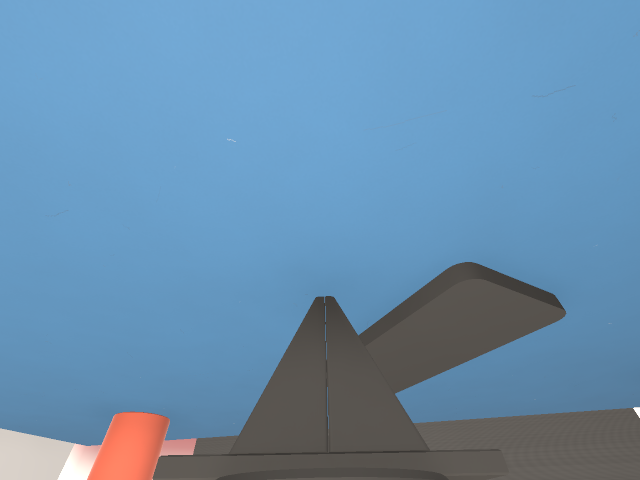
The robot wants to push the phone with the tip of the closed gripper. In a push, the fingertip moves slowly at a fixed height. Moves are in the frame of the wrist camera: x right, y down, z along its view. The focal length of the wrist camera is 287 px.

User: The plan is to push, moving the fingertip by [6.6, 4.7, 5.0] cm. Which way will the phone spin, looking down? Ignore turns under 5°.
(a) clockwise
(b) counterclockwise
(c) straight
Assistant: c

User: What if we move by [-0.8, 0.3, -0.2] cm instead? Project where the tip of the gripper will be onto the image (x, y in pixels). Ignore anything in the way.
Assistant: [308, 307]
